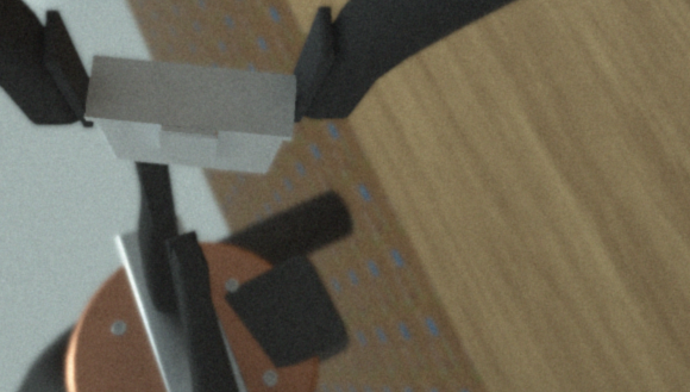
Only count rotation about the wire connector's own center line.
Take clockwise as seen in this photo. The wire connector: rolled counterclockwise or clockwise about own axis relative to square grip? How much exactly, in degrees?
Clockwise, 7°

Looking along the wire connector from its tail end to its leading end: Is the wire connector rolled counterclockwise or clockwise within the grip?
Clockwise

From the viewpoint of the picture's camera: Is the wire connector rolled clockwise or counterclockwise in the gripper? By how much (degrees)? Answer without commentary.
Clockwise, 7°
